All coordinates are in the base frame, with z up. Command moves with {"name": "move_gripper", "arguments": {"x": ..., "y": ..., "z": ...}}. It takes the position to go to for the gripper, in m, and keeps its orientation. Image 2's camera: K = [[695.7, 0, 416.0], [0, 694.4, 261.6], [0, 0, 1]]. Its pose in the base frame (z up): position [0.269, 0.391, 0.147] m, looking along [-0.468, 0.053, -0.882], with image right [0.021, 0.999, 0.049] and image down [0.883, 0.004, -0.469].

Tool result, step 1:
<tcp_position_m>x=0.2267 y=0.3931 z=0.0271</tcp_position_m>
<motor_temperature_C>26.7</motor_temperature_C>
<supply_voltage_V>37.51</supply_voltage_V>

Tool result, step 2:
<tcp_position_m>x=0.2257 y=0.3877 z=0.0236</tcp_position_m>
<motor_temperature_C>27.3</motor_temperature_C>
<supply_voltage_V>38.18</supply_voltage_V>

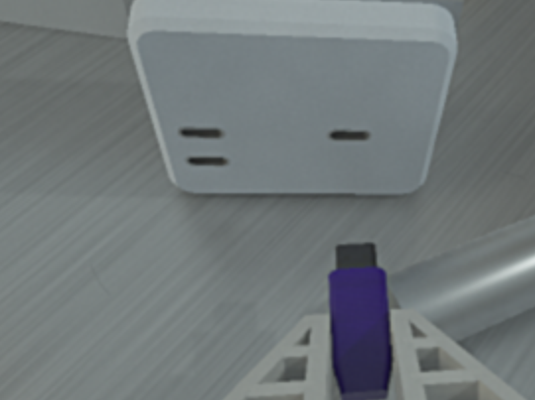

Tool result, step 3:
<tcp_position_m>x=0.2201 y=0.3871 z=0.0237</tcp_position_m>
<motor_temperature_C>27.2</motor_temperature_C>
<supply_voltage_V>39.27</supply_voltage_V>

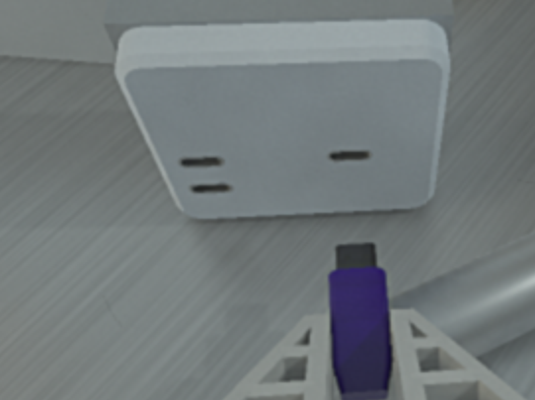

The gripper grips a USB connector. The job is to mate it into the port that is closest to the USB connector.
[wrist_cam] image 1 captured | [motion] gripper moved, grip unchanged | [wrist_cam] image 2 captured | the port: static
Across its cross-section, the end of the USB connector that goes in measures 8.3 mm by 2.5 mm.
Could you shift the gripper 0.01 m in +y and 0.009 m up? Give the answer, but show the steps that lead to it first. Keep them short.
Now at x=0.2201 y=0.3871 z=0.0237
Move by x=0.0000 y=0.0100 z=0.0090
x: 0.2201 + 0.0000 = 0.2201
y: 0.3871 + 0.0100 = 0.3971
z: 0.0237 + 0.0090 = 0.0327
Answer: {"name": "move_gripper", "arguments": {"x": 0.2201, "y": 0.3971, "z": 0.0327}}
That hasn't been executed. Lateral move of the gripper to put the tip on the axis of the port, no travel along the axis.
{"name": "move_gripper", "arguments": {"x": 0.2201, "y": 0.3870, "z": 0.0236}}
